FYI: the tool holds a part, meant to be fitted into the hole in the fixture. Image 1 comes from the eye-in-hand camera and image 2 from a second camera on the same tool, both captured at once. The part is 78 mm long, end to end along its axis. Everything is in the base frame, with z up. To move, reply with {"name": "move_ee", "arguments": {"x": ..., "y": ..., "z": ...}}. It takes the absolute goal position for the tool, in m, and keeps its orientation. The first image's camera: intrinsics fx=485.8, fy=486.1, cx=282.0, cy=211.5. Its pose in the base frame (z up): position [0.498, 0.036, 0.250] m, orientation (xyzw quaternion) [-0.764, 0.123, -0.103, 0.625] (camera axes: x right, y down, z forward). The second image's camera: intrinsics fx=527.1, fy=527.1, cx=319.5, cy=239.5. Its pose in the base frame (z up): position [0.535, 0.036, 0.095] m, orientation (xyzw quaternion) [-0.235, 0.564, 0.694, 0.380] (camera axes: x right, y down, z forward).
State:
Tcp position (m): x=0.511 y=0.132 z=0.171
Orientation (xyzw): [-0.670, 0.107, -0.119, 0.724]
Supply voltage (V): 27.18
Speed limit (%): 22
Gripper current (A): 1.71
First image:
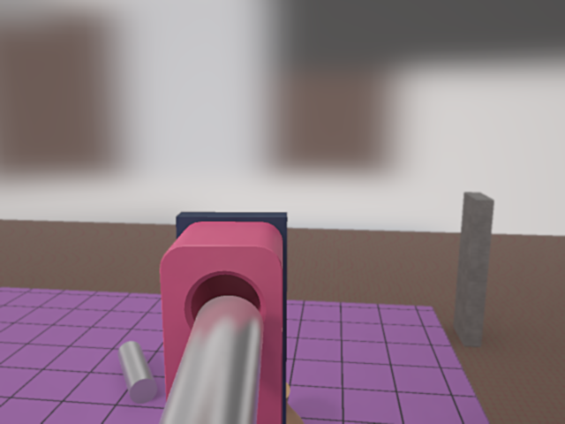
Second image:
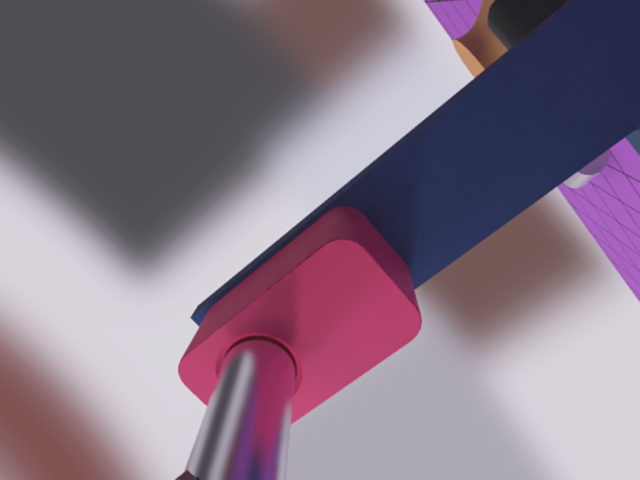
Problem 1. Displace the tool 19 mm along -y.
{"name": "move_ee", "arguments": {"x": 0.511, "y": 0.113, "z": 0.171}}
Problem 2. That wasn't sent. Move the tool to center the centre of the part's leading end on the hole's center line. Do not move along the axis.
{"name": "move_ee", "arguments": {"x": 0.509, "y": 0.133, "z": 0.174}}
